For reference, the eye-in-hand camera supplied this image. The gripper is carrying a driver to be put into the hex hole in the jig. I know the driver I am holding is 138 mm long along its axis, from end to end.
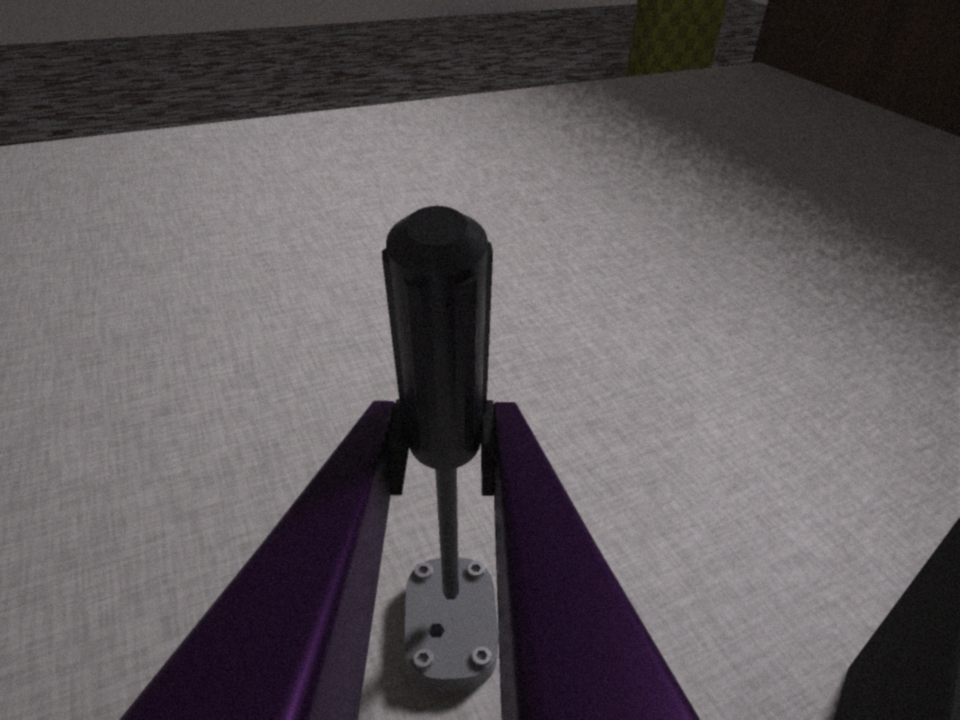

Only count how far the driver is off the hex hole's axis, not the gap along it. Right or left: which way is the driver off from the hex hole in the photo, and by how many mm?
Right, 4.3 mm
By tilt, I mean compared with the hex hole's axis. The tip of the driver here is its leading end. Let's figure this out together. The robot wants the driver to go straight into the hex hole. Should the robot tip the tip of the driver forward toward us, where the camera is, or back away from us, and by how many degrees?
Forward toward us, 11 degrees.
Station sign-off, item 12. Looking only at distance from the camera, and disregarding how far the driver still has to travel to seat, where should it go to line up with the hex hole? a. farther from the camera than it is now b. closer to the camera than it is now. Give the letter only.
b
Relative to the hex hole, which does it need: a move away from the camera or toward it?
toward
